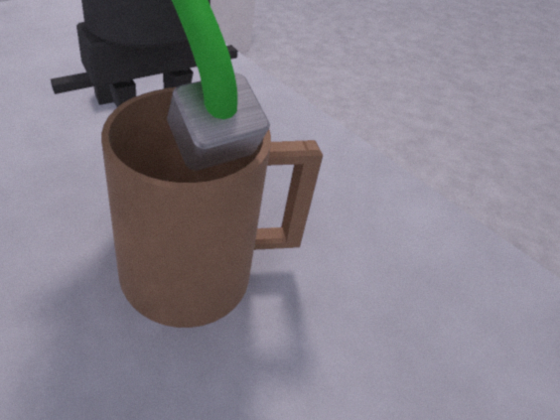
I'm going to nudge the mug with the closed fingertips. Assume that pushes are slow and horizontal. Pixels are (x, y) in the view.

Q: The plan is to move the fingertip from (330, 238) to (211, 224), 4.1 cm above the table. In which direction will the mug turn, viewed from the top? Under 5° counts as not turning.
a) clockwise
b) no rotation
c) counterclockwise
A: b
